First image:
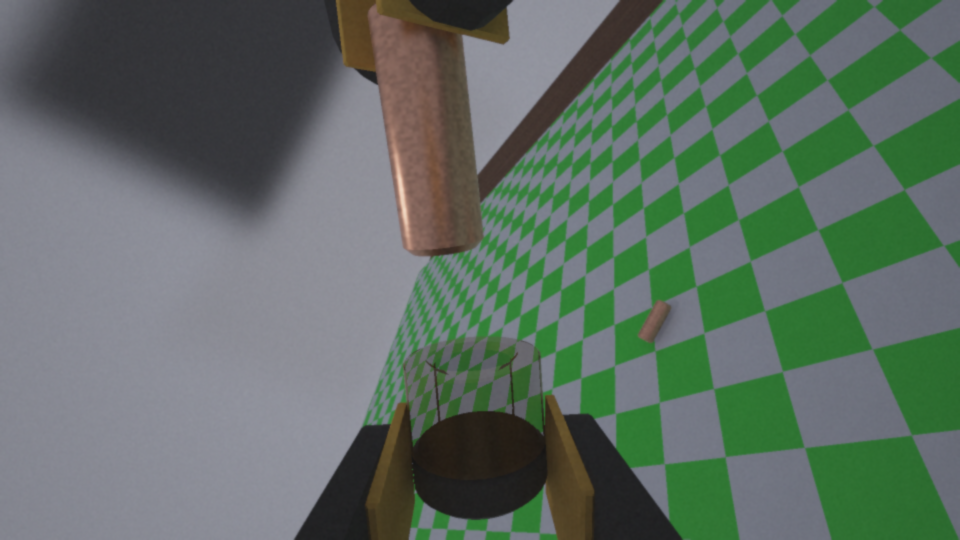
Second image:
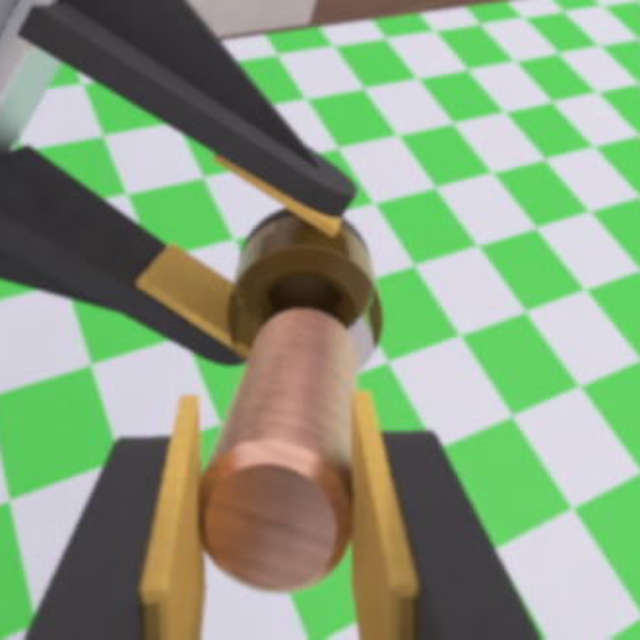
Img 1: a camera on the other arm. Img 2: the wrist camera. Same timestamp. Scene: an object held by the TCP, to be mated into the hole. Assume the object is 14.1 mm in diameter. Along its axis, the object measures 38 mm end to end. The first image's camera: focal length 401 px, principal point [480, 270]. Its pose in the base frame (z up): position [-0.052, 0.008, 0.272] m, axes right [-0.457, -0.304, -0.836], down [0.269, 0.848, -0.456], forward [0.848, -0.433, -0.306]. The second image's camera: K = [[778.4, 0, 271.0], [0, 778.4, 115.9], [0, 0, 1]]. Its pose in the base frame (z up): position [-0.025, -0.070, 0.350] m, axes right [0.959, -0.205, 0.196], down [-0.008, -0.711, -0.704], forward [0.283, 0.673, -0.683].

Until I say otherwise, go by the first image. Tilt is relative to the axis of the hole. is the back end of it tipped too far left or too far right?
left

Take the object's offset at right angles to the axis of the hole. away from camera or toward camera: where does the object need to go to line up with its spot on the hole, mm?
away from camera, 2 mm

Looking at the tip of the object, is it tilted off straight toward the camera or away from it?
Away

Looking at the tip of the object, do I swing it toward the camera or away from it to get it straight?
Toward
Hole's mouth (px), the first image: [471, 354]
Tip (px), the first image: [444, 249]
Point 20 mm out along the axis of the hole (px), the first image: [463, 246]
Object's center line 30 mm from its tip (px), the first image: [420, 62]
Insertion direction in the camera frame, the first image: [0.07, 0.99, 0.10]
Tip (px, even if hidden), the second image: [305, 356]
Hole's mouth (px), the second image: [304, 320]
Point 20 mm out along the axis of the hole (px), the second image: [304, 384]
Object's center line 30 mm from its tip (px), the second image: [280, 475]
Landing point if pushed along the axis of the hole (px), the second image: [305, 298]
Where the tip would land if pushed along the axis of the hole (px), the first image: [453, 359]

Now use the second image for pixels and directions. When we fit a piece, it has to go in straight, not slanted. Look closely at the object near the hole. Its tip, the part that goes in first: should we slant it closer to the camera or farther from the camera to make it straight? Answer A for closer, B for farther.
A

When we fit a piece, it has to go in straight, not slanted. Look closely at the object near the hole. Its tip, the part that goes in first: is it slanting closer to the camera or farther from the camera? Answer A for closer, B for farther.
B
